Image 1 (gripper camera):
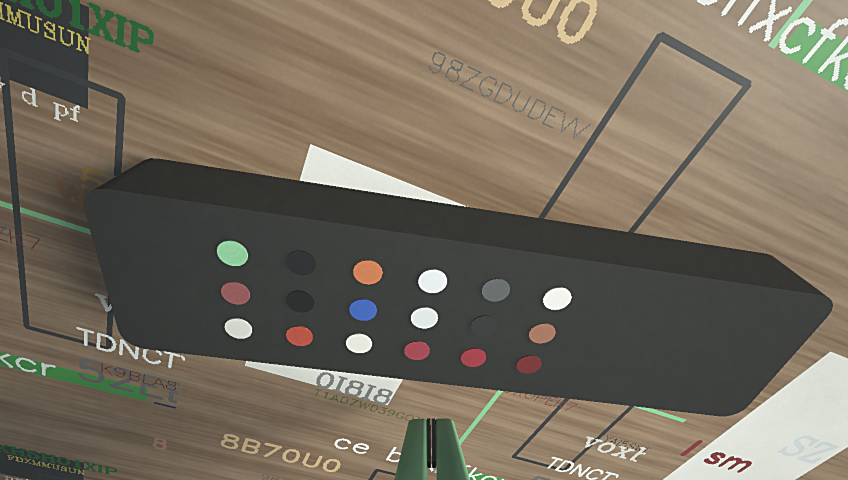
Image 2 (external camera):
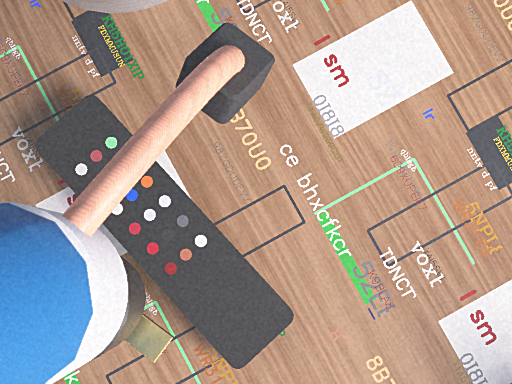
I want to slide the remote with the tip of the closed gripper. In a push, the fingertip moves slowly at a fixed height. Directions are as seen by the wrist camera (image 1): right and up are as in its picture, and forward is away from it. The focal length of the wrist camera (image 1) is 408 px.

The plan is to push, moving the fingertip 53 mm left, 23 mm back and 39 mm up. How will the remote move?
It slides, and turns clockwise by about 10° (seen from above).
